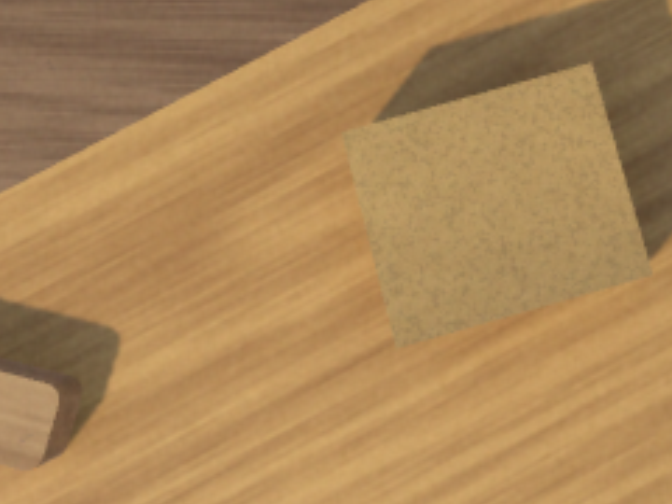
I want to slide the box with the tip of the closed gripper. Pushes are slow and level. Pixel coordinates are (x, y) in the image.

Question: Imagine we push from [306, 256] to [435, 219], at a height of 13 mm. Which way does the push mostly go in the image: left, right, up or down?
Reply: right

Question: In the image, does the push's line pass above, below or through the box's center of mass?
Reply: Through it

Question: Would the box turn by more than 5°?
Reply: No
